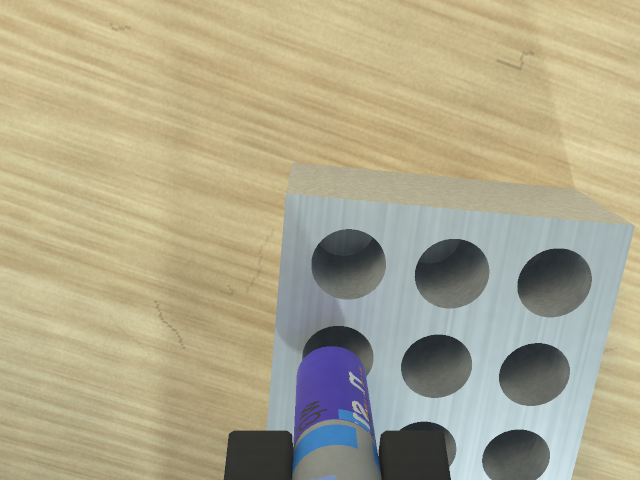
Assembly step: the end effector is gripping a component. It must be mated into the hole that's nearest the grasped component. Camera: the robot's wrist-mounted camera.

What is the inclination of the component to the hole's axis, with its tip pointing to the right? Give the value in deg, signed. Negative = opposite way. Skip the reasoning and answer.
-0.5
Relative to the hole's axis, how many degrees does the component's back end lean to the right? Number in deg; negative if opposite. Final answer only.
0.5
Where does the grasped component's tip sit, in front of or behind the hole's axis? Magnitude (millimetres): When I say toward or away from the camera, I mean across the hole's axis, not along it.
1 mm behind
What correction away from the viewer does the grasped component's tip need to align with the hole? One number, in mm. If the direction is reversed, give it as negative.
-1
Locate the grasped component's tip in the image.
(331, 376)
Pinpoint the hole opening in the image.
(337, 358)
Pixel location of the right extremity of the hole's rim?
(373, 356)
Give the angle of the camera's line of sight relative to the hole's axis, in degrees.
28.1
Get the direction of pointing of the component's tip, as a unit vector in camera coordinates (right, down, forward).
[-0.01, -0.31, 0.95]
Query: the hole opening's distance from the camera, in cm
14.2 cm
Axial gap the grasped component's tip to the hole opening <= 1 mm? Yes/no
no
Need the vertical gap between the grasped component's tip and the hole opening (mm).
5
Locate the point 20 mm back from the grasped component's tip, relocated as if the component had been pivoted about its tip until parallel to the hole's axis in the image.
(333, 433)
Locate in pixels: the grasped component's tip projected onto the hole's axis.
(338, 370)
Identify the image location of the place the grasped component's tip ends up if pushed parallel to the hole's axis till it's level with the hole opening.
(330, 364)
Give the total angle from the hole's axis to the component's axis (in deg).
0.6
